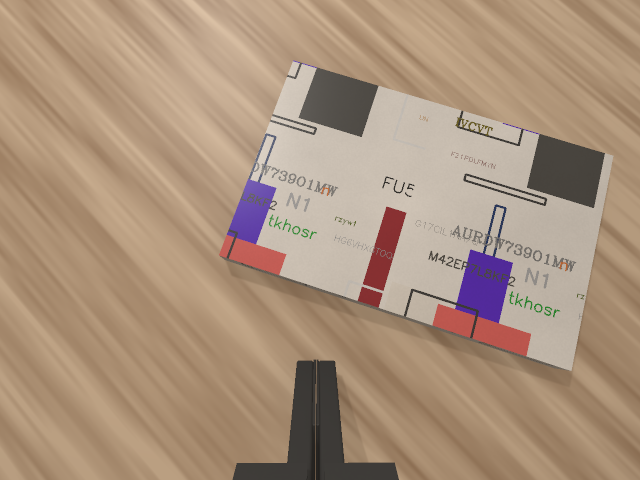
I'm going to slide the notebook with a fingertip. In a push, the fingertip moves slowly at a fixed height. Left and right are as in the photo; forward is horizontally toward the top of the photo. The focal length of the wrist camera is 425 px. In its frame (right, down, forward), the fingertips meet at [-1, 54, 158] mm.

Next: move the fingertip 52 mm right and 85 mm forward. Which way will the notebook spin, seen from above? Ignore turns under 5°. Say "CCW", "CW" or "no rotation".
no rotation
